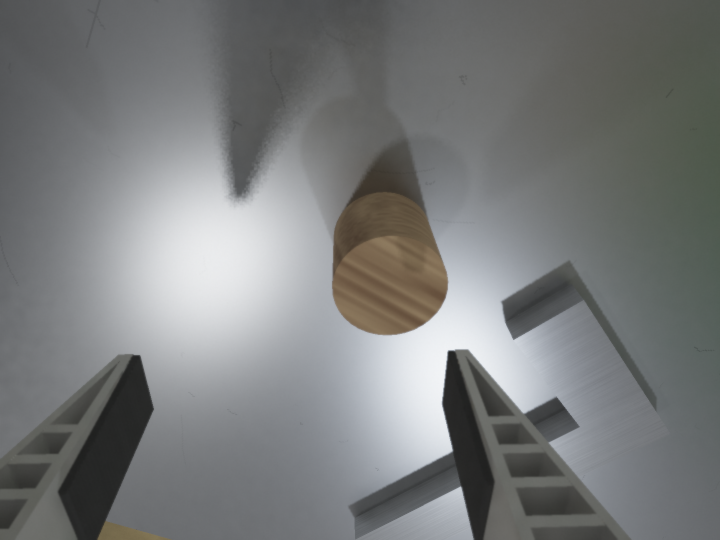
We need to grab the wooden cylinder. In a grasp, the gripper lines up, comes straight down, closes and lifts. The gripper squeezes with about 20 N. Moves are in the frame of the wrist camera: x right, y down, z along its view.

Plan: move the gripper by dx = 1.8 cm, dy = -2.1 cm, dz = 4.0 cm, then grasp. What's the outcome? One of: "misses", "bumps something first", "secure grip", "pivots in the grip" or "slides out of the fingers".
secure grip

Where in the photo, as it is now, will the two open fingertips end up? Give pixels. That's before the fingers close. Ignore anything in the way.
(254, 291) and (479, 288)

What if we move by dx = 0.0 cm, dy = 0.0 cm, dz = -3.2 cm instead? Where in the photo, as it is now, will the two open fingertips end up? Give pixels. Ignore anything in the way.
(77, 419) and (471, 411)

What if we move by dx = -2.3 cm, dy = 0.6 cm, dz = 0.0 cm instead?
(53, 404) and (350, 399)

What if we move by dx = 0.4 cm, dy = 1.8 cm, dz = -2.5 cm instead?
(119, 501) and (485, 492)

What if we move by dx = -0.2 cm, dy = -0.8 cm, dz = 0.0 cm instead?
(141, 350) and (437, 345)
